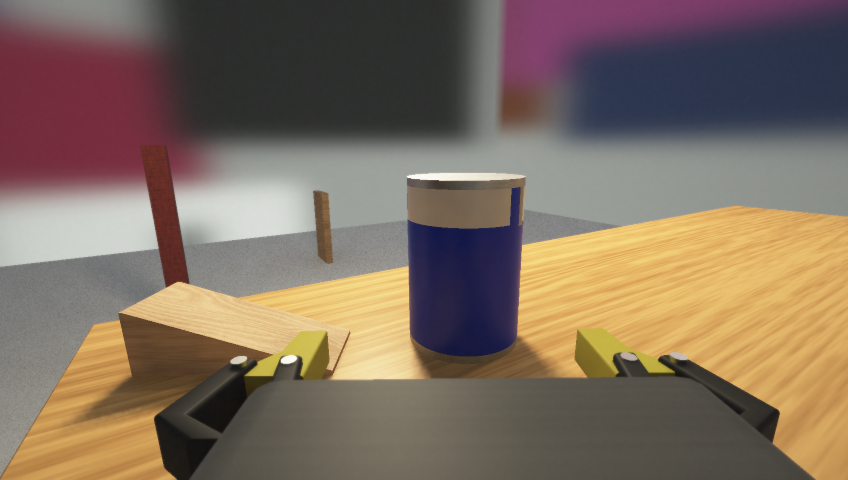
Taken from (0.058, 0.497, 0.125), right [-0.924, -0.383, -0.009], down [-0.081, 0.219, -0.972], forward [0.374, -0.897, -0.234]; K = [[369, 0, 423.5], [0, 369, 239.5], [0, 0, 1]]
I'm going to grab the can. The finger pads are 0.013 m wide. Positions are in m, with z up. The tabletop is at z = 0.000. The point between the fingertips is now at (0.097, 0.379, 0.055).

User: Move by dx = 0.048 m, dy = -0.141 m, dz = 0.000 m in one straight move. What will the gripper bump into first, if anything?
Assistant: The can
